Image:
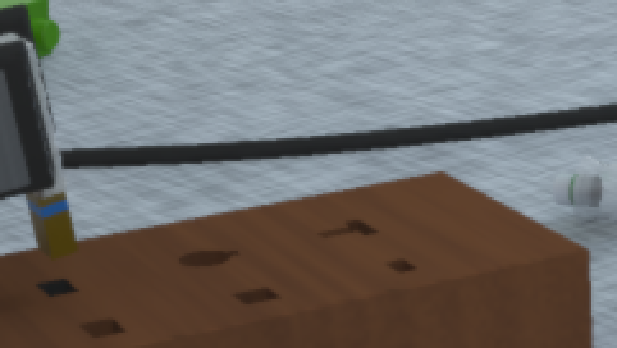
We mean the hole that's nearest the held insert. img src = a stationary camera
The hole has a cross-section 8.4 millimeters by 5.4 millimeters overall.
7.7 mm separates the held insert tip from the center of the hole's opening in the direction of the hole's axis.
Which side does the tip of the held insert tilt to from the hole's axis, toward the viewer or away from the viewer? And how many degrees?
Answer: Away, 2 deg
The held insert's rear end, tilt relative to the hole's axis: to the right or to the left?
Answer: Left
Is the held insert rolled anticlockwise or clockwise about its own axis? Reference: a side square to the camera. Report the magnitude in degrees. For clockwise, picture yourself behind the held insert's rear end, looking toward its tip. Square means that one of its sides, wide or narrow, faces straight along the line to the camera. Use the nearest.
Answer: Anticlockwise, 15 deg
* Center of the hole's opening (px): [57, 287]
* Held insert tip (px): [58, 250]
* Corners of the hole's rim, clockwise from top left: [35, 284], [64, 278], [79, 291], [49, 297]
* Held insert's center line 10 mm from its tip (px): [46, 198]
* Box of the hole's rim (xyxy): [35, 278, 79, 297]
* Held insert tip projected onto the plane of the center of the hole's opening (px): [61, 292]
